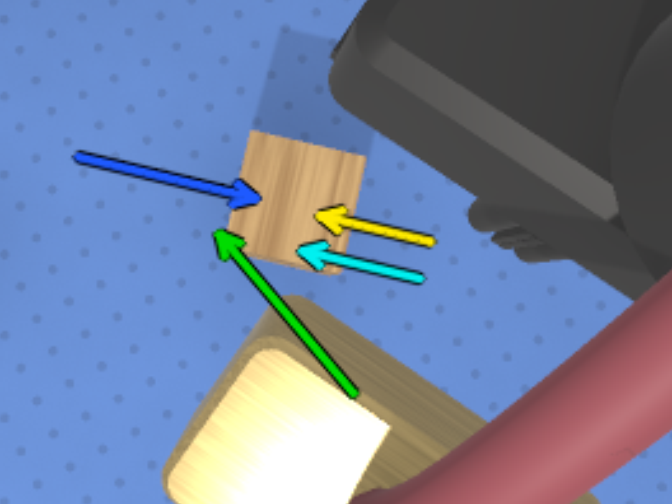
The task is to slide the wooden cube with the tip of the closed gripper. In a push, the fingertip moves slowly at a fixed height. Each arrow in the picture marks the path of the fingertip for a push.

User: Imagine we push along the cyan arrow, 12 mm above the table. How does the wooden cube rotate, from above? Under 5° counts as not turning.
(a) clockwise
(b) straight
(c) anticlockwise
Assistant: a
